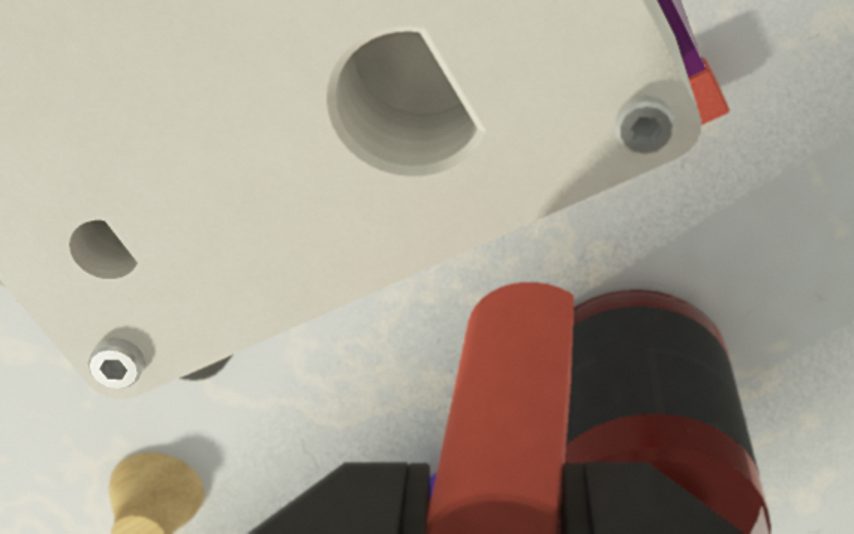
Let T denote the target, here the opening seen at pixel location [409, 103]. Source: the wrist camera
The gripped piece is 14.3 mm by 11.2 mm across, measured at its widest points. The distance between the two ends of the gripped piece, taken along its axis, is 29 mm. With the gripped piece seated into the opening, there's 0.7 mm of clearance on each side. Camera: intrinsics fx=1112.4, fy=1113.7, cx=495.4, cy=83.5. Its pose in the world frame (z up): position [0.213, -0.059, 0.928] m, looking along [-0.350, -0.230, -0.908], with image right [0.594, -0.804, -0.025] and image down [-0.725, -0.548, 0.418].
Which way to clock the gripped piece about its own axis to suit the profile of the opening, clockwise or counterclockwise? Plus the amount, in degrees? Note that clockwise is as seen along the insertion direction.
28° counterclockwise
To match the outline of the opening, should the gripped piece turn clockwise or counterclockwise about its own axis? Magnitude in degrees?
28° counterclockwise
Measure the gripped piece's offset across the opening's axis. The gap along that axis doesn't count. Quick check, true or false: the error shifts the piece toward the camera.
False
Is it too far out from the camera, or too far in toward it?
Too far out from the camera, 22.4 mm.
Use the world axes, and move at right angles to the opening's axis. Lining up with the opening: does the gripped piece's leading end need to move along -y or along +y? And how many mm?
24.6 mm +y
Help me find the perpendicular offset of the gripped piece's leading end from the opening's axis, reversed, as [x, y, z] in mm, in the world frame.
[11.1, 24.6, 0.0]
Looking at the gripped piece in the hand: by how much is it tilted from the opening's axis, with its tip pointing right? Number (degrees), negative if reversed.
5
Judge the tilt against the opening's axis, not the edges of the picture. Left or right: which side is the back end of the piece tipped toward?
Left
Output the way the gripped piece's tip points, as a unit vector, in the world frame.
[0.10, -0.04, -0.99]
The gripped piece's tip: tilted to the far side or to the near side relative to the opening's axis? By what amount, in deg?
4° to the near side
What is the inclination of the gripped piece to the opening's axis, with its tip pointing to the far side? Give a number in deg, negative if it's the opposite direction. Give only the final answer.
-4
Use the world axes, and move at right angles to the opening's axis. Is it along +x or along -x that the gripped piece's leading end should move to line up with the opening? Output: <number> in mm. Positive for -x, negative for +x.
-11.1
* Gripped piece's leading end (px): (534, 333)
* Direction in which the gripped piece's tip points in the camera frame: [0.11, -0.46, 0.88]
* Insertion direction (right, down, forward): [0.03, -0.42, 0.91]
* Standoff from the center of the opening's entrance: 7.1 mm
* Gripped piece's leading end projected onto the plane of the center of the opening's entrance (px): (533, 294)
